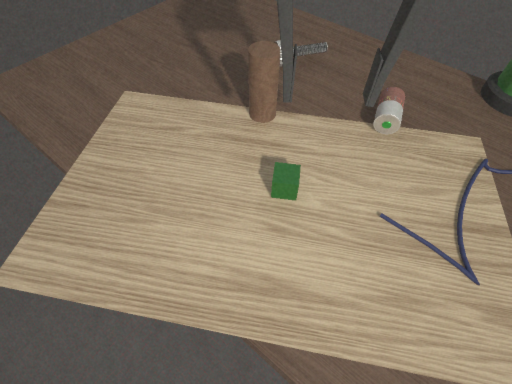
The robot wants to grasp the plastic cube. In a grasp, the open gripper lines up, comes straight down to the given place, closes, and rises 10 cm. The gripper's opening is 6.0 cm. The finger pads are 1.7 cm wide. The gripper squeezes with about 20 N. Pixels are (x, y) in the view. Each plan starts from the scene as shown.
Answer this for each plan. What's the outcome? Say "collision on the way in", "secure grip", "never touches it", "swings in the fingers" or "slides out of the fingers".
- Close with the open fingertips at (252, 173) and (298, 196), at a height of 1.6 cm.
secure grip
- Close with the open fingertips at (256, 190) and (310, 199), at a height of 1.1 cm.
secure grip
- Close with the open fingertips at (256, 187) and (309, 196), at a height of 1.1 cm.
secure grip
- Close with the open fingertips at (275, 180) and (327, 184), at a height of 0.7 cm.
collision on the way in
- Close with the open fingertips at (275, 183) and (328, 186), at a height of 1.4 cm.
collision on the way in
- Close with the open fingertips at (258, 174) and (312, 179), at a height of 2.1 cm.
secure grip
